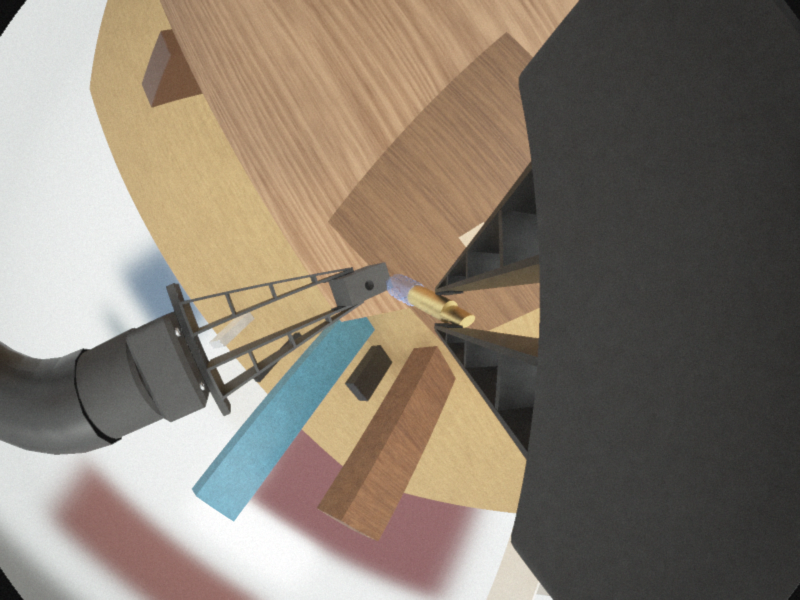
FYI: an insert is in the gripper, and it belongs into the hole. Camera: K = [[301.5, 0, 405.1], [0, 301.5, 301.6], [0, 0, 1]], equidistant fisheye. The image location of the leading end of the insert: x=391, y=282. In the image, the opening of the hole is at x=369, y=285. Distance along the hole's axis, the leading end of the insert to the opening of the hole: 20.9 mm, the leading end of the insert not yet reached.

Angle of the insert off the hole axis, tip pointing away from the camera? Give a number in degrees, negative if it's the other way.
4
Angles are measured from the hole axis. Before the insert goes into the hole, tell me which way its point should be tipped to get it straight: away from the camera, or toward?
Toward
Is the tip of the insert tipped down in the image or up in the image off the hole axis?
up
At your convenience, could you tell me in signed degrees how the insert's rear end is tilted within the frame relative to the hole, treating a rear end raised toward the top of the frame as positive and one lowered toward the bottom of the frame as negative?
-19°
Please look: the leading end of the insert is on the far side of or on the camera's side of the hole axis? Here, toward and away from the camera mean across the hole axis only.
far side
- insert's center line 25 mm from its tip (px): x=415, y=294
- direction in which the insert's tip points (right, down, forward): [-0.57, -0.33, 0.75]
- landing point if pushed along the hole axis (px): x=372, y=283
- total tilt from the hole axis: 19°
